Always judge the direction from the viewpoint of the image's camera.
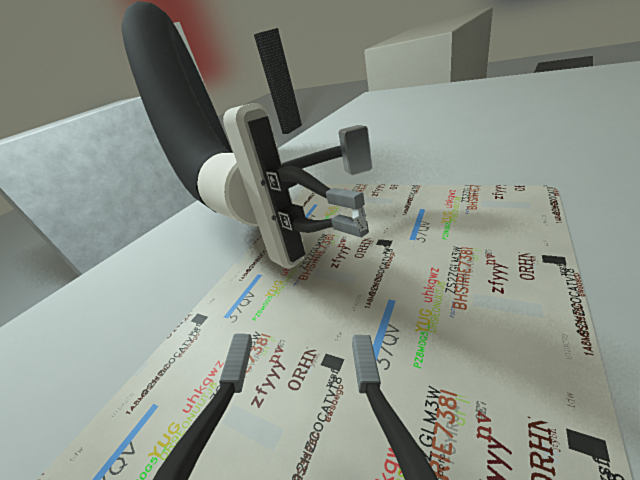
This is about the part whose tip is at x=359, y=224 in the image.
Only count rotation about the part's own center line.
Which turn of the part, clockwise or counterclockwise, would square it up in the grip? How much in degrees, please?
Clockwise, 21°
